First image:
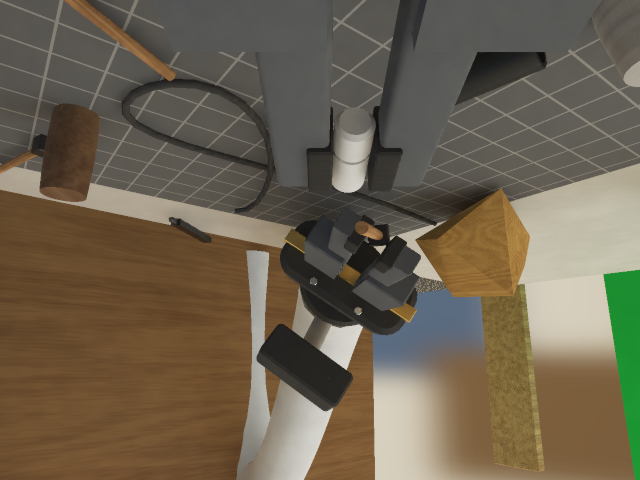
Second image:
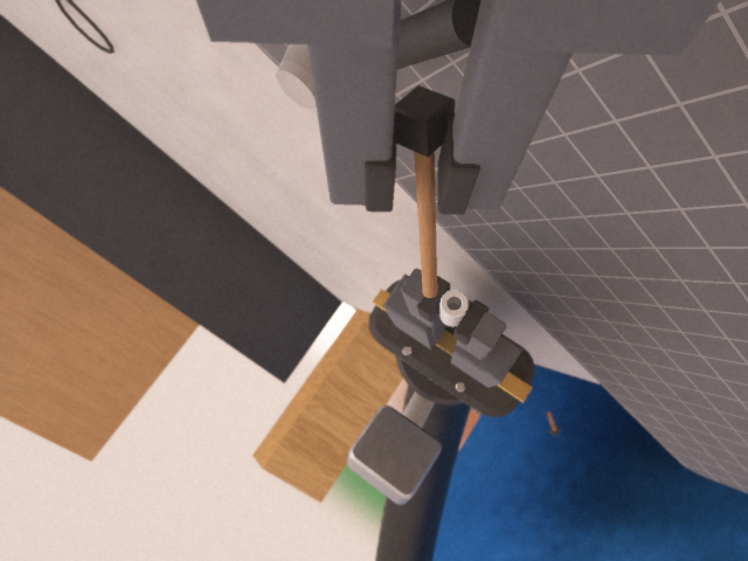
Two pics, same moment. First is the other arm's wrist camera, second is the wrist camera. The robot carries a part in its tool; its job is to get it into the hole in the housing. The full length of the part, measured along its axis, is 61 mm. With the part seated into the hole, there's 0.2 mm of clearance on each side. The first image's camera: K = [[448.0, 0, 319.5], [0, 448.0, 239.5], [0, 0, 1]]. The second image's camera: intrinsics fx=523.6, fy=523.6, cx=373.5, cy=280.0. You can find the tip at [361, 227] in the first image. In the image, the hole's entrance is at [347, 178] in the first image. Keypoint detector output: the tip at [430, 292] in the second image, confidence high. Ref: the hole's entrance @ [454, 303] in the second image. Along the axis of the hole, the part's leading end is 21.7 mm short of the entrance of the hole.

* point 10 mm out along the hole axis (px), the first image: [344, 196]
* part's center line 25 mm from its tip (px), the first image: [370, 231]
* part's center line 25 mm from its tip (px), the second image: [427, 232]
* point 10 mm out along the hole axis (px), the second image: [455, 297]
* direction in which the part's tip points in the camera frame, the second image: [0.11, 0.59, 0.80]
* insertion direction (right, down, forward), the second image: [0.12, 0.21, 0.97]
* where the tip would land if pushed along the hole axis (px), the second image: [431, 305]
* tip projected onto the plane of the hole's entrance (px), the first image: [370, 193]
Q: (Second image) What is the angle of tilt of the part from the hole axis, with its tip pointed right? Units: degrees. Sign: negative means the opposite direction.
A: 0
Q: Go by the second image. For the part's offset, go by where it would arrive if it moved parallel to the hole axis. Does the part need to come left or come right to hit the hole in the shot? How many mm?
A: Right, 7 mm
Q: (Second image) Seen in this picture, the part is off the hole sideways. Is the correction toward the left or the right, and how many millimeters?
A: Toward the right, 7 mm
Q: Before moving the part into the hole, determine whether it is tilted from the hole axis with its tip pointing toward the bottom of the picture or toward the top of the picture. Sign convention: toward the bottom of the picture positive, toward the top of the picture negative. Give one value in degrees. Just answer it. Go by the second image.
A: +24
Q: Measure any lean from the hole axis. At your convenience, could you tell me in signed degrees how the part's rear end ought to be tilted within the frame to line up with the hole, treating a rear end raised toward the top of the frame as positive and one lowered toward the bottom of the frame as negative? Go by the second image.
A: -24°
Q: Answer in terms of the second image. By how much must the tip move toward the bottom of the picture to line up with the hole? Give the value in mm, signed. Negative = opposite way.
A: 0
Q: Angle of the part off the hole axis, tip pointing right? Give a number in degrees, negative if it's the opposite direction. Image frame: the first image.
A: -9
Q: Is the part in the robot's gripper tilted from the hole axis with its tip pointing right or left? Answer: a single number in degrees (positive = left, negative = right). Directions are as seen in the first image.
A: +9
